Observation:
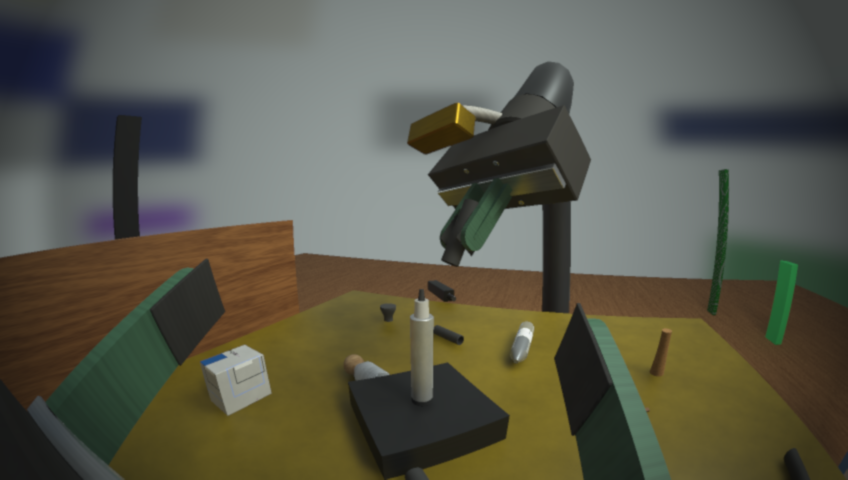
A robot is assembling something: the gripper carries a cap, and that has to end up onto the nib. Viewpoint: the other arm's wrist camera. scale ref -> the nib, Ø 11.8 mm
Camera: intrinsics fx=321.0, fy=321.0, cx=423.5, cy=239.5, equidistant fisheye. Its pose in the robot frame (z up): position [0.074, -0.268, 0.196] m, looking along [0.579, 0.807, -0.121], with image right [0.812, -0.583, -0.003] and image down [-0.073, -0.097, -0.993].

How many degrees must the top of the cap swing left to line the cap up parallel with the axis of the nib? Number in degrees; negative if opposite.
22

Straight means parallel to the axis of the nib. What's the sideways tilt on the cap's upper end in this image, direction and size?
Right, 22°

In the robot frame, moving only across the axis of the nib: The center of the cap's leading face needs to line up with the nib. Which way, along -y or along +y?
+y

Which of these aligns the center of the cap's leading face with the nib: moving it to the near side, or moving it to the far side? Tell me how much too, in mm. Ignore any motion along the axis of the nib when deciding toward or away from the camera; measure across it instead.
Hard to tell from this view: somewhere between 11 mm to the near side and 1 mm to the far side. A closer look or another angle would help.

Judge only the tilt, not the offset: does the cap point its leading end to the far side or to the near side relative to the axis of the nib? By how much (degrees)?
17° to the near side

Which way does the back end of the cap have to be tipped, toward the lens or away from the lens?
Toward the lens

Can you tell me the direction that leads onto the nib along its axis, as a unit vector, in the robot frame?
[0.00, 0.00, -1.00]

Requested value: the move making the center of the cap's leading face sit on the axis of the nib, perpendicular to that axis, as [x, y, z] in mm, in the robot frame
[-19.9, 9.2, 0.0]

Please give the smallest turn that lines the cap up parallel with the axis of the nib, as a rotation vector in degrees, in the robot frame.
[0, -27, 0]
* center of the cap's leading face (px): (449, 263)
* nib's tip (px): (421, 289)
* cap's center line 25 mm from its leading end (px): (461, 233)
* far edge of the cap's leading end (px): (448, 264)
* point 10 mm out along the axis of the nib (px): (421, 276)
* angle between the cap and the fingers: 21°
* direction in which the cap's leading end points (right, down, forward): [-0.37, 0.92, -0.15]
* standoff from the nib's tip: 19 mm
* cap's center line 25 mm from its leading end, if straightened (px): (449, 231)
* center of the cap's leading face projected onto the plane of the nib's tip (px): (449, 287)
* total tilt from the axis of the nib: 27°
